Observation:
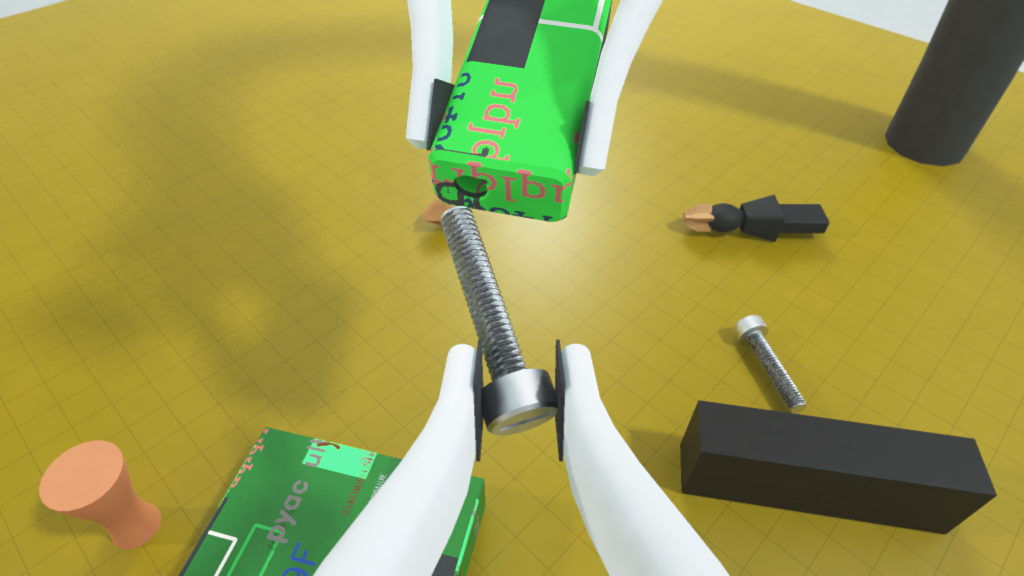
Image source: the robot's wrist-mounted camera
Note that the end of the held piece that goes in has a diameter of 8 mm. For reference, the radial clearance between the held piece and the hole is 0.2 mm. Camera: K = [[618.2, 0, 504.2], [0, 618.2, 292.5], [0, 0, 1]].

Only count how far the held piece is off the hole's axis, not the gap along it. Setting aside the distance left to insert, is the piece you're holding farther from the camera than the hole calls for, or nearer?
Nearer

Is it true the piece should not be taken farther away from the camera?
No

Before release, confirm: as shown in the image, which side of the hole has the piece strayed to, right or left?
Left

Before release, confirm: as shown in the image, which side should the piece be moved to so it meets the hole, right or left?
Right

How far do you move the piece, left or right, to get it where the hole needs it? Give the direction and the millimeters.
1.2 mm right

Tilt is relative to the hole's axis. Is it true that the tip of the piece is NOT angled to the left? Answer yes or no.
no
